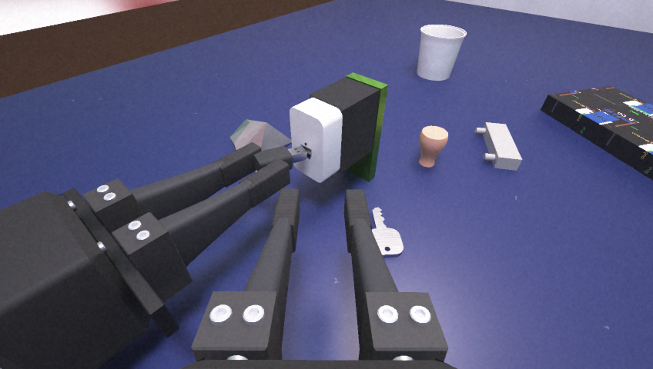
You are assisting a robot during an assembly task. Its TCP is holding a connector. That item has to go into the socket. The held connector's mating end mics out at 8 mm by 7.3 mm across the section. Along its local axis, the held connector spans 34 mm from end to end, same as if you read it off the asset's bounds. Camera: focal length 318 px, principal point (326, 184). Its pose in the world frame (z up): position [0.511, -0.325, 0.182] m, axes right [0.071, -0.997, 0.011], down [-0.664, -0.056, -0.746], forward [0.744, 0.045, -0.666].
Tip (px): (304, 153)
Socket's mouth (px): (306, 152)
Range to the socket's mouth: 21.6 cm
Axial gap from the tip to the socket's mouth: 1.6 mm
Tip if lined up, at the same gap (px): (304, 153)
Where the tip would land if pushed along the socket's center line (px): (306, 152)
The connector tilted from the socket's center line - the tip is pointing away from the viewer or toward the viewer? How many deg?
Toward, 11 deg
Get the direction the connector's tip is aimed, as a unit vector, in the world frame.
[0.55, -0.83, -0.07]
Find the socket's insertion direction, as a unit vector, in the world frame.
[0.79, -0.61, 0.00]
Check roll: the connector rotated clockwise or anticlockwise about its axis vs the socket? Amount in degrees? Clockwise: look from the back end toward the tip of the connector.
Can't tell exactly from this view: probably between 24 deg clockwise and 12 deg anticlockwise. A closer look or another angle would help.
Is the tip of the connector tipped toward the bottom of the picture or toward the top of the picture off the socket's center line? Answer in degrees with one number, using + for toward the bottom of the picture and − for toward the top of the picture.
16
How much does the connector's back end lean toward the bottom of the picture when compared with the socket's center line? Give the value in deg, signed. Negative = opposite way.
-16
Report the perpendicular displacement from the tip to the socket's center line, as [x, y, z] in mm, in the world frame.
[0.0, 0.0, 0.0]
